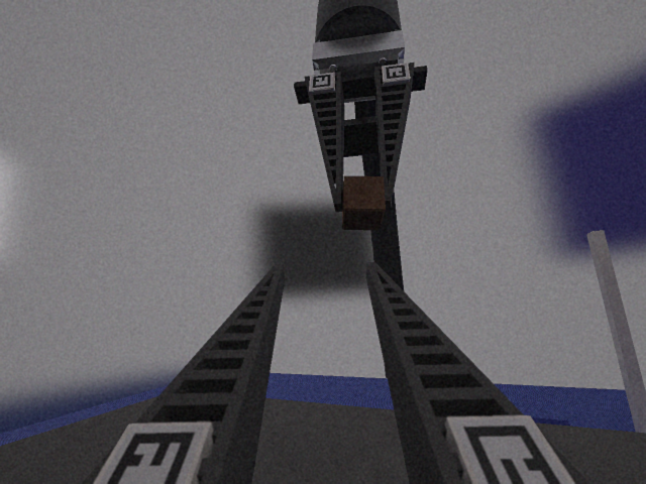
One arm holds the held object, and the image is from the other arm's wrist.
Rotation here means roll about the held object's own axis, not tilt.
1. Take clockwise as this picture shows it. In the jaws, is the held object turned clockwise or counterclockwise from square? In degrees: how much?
7.8 degrees clockwise
